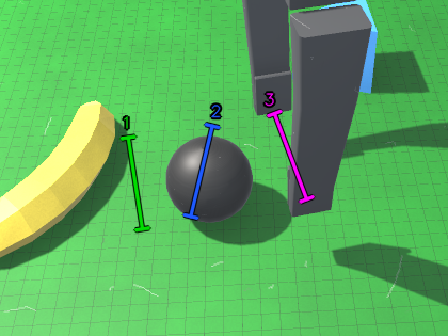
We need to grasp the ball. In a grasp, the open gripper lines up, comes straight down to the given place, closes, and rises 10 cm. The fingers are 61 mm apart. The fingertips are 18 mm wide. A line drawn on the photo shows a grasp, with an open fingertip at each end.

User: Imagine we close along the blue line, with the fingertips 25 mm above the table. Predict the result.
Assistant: It's held firmly, and lifts cleanly.
